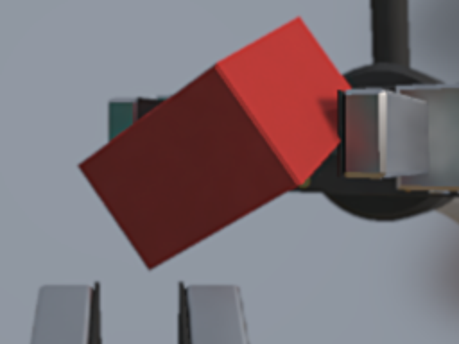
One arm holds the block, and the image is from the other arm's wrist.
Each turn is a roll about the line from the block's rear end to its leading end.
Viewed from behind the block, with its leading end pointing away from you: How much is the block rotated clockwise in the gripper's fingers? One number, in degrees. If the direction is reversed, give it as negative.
30
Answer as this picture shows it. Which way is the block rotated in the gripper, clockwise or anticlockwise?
Anticlockwise
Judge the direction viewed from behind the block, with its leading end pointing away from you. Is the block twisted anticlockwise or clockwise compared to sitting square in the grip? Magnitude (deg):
Clockwise, 30 degrees
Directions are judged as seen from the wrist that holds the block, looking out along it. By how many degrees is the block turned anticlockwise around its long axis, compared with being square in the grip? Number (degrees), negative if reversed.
-30
